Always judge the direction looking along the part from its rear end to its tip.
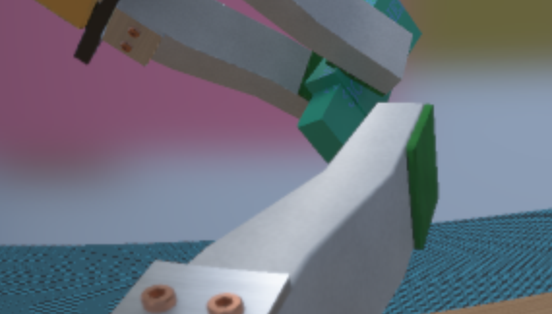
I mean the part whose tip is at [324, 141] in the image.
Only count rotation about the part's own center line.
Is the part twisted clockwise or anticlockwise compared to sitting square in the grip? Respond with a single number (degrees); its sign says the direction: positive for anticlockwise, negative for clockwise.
20.4
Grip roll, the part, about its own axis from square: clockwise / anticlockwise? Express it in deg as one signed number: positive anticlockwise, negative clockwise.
20.4
